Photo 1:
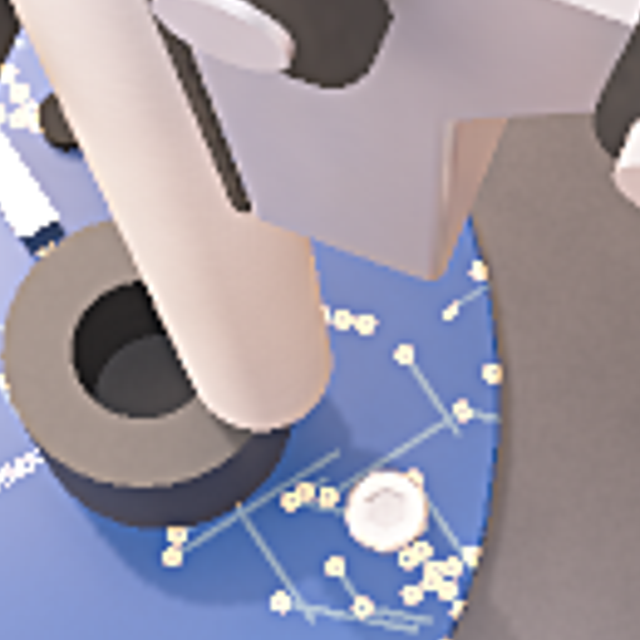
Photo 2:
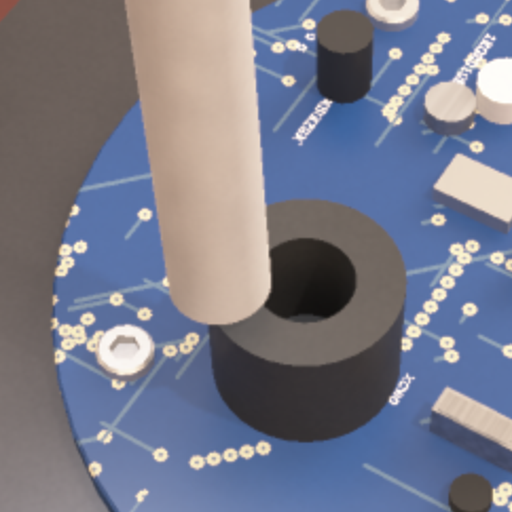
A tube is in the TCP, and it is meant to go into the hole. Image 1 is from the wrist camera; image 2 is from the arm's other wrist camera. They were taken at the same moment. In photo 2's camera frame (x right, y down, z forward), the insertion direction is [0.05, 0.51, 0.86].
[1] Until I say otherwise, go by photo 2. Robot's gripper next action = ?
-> Tilt the tube's top 3.9° nearer to the camera, pivoting on its tip. Move the tube 8.5 mm to the right and 1.9 mm further from the camera. Then push it straight in.
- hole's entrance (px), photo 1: (143, 349)
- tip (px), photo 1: (260, 360)
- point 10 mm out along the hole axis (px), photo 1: (128, 310)
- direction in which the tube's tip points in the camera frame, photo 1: [-0.07, 0.10, 0.99]
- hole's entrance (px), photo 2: (305, 279)
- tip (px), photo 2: (219, 283)
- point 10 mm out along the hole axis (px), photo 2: (304, 221)
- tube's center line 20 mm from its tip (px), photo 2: (204, 147)
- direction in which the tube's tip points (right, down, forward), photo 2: [0.08, 0.57, 0.82]
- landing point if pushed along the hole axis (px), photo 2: (221, 299)
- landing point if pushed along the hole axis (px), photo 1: (263, 370)

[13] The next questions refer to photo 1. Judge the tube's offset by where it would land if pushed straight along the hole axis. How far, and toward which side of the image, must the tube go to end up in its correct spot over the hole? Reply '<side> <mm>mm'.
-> left 7.8mm

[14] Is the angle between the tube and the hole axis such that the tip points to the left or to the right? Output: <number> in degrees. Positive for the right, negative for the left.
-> 1.4

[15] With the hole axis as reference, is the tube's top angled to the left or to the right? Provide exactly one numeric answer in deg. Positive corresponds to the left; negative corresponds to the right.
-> 1.4
